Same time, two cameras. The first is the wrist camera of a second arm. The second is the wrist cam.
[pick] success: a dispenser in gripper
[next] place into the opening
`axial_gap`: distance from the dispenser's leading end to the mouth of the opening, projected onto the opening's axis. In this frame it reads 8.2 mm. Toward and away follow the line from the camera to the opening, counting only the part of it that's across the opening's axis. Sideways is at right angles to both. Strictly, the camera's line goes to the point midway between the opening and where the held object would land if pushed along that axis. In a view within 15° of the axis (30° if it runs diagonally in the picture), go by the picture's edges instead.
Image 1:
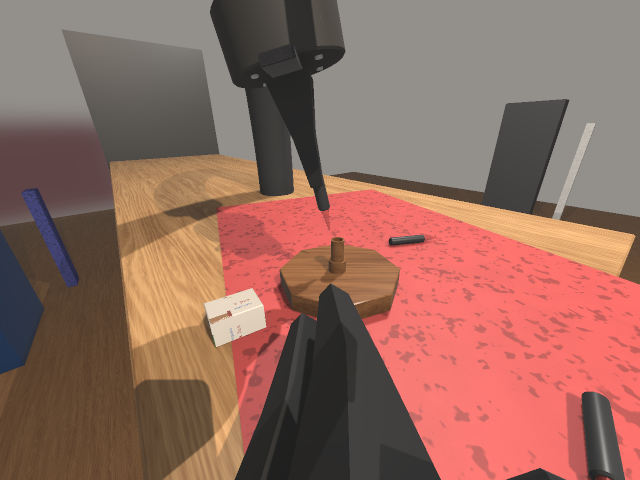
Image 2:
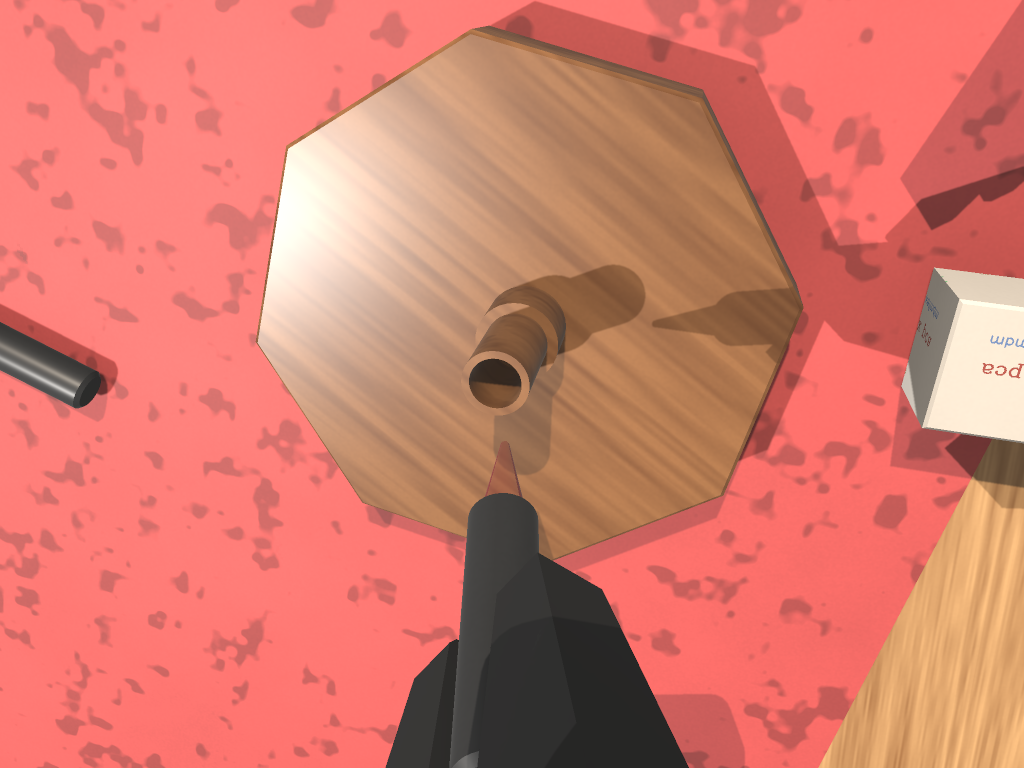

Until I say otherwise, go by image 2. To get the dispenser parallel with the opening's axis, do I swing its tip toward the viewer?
No
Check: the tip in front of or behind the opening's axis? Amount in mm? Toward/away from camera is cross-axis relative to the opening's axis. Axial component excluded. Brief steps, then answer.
Image 2: tip at (504, 444), opening at (495, 383)
Image 1: tip at (329, 229), opening at (337, 239)
Let g be the gap along the axis, d the offset away from image 2's camera, and s the offset to the right in image 2
s ≈ 5.8 mm
In image 2 it looks 8.0 mm out along the axis: 0.44 g + 0.9 d - 0.04 s = 8.0
In image 1 it looks 8.9 mm out along the axis: 0.92 g + 0.38 d - 0.11 s = 8.9
Solving: g = 8.3 mm, d = 5.1 mm
Answer: Behind, 5.1 mm
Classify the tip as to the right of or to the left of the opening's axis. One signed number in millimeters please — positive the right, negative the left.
5.8
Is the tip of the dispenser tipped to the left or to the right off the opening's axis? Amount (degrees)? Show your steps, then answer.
Tip at (504, 444)
30 mm back along its center line: (501, 571)
If it were straight, that would be at (461, 545)
The difference has a component of 48.4 px to the right
At about 7.5 px/mm, that's 48.4 / 7.5 = 6.5 mm
Its back end leans asin(6.5 / 30) = 13° that way, so its tip points to the left
Answer: Left, 13°
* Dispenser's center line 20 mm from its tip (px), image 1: (324, 207)
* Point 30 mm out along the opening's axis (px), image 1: (337, 205)
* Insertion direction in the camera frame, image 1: [0.02, 0.92, 0.40]
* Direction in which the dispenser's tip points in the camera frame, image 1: [0.24, 0.89, 0.39]
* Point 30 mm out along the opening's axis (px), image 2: (451, 467)
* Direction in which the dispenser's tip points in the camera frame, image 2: [0.01, -0.51, 0.86]
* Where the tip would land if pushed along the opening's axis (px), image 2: (514, 422)
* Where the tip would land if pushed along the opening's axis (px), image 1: (329, 237)
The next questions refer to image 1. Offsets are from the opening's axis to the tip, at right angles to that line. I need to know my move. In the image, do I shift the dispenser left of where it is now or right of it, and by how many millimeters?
Right of it, 6.9 mm
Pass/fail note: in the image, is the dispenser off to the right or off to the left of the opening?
Off to the left
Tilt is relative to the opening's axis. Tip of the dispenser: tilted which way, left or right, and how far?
13° to the right
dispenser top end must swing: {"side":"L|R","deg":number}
{"side":"R","deg":13}
